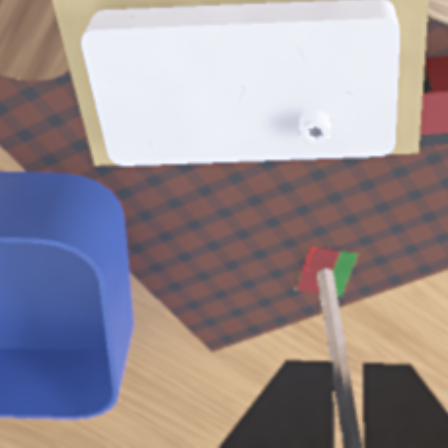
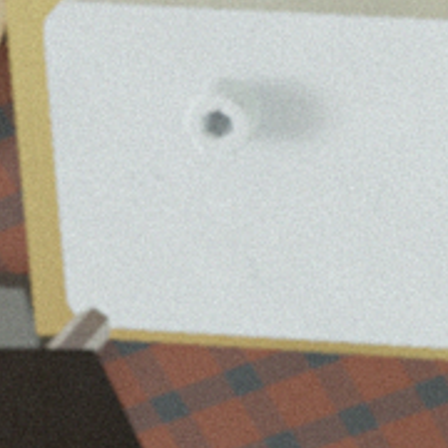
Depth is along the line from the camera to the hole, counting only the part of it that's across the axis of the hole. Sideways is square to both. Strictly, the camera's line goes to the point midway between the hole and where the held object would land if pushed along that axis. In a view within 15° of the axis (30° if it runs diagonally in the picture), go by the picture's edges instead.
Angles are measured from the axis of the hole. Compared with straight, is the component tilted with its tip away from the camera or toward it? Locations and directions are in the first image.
It's tilted with its tip toward the camera.
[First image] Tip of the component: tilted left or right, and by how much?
Left by 5°
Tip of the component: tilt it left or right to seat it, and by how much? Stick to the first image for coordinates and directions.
Right by 5°
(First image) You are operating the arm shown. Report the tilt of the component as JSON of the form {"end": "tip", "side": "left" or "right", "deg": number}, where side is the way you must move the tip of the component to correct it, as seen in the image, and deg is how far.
{"end": "tip", "side": "right", "deg": 5}
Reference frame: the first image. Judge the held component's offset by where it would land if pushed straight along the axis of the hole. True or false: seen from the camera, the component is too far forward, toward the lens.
False
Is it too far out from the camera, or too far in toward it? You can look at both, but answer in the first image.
Too far out from the camera, 0.9 mm.
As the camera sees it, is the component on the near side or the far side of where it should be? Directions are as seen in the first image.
the far side
